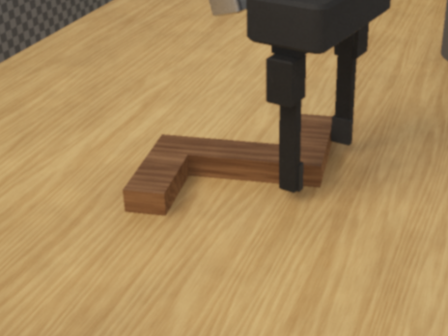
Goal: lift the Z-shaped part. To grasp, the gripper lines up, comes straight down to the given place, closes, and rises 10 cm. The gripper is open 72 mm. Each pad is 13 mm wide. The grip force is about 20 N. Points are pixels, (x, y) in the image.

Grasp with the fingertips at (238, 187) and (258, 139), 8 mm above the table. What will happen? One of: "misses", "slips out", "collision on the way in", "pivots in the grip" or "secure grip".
secure grip
